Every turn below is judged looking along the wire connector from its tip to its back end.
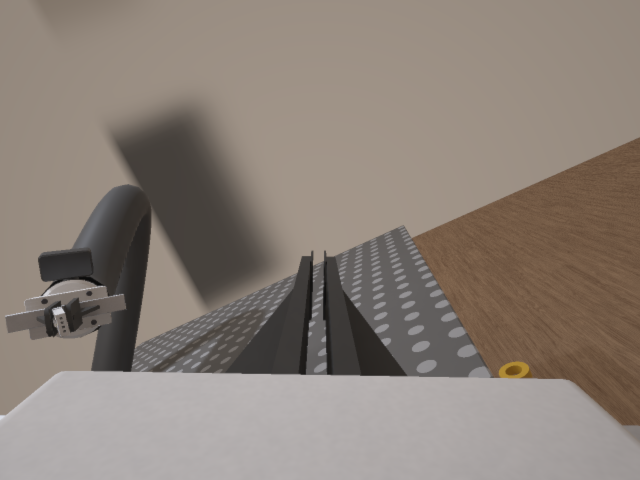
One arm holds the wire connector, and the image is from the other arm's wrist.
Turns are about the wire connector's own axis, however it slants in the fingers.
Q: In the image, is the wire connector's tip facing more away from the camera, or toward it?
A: Toward
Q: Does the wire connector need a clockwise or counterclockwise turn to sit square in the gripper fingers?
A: Clockwise
